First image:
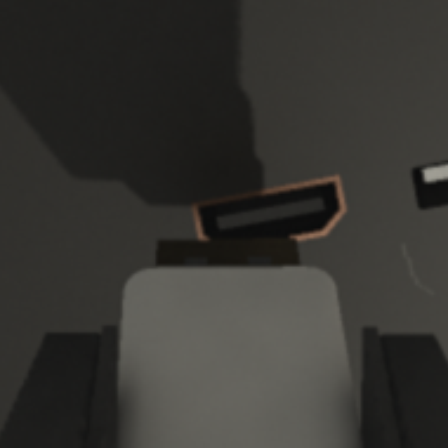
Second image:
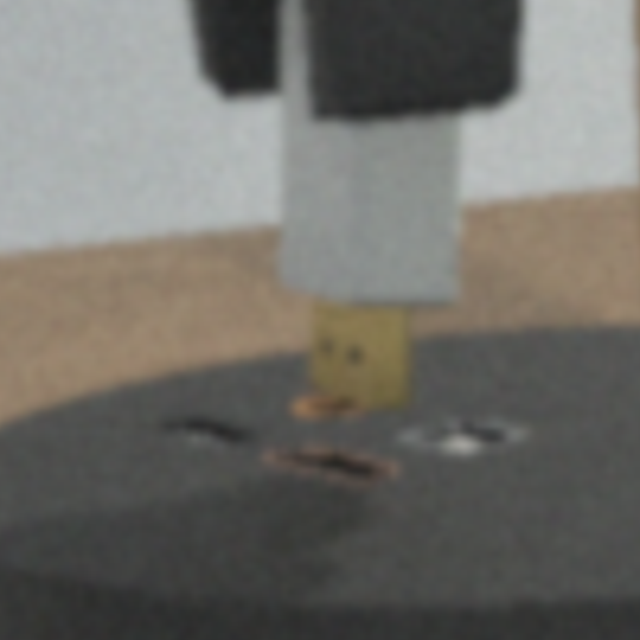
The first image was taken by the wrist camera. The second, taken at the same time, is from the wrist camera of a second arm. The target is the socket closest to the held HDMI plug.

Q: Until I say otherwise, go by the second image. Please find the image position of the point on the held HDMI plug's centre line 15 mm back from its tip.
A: [368, 224]
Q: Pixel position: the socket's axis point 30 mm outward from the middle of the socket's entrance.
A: [309, 122]
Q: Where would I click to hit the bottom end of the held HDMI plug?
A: [364, 398]
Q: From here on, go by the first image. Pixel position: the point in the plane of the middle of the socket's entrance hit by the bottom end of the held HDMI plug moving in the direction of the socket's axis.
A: [226, 228]
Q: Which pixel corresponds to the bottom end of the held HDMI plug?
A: [226, 257]
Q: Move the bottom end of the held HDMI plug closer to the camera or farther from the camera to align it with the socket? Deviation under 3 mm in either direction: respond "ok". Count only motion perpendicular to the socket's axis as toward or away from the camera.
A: ok
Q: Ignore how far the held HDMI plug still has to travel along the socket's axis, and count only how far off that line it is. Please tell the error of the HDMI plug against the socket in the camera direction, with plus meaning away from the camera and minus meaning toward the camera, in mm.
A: +1.1 mm
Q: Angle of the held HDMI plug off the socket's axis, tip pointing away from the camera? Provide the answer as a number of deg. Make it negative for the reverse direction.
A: -6
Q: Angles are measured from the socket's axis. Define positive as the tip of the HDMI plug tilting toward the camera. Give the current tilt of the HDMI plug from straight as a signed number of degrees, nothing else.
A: 6
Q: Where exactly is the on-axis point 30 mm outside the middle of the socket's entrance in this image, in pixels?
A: [283, 371]
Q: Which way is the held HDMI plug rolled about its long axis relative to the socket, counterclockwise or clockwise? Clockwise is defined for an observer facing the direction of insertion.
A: clockwise
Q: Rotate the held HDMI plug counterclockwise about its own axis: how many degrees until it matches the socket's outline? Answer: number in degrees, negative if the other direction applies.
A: 12
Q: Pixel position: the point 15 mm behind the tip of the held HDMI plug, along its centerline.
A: [231, 350]
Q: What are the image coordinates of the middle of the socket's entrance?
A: [270, 216]
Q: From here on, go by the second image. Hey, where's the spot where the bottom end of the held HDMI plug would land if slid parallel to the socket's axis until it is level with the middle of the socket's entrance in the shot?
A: [370, 472]
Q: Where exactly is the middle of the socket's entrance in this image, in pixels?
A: [336, 464]
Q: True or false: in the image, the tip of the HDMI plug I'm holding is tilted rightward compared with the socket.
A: False
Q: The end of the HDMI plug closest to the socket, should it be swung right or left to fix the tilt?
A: It should be swung right.
